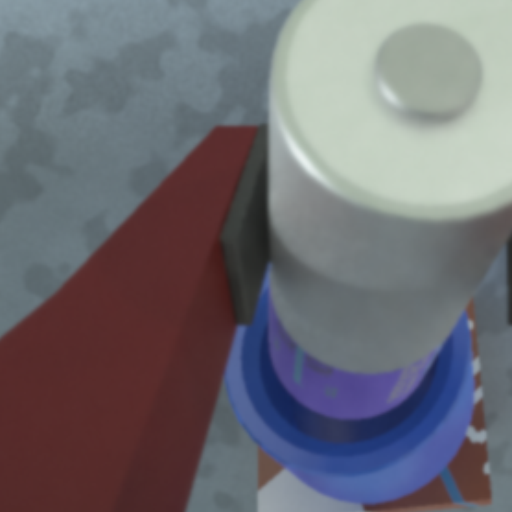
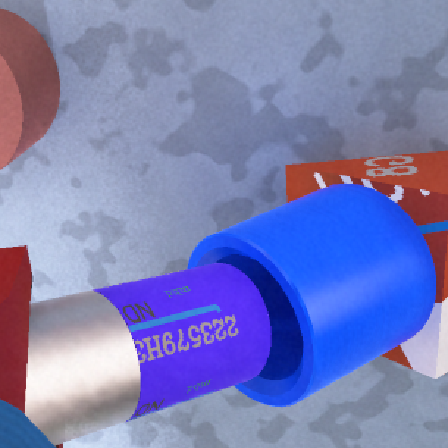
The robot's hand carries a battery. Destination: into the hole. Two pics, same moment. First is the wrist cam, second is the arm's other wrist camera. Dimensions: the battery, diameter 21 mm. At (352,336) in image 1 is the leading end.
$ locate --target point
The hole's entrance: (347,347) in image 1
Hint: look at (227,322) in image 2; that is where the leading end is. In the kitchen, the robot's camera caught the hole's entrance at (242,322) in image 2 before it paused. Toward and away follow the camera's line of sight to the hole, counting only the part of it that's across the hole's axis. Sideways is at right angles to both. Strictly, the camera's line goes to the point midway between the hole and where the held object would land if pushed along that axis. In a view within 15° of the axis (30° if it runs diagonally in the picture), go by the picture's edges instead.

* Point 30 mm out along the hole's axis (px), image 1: (311,274)
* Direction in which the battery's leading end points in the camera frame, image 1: [-0.19, 0.43, 0.88]
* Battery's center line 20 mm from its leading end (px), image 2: (132,348)
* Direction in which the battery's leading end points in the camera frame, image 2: [0.86, -0.21, 0.46]
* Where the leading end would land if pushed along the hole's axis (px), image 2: (240,316)
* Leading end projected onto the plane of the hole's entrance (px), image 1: (355,342)
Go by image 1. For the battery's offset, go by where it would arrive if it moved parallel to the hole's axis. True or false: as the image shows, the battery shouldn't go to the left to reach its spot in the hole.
False
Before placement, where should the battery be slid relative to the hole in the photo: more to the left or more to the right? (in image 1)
It should be slid more to the left.
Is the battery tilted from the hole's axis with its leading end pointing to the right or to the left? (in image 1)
Left
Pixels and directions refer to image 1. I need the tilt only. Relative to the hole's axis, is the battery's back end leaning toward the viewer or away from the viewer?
Toward
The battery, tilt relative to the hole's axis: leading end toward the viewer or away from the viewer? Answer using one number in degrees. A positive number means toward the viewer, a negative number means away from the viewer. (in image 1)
-6
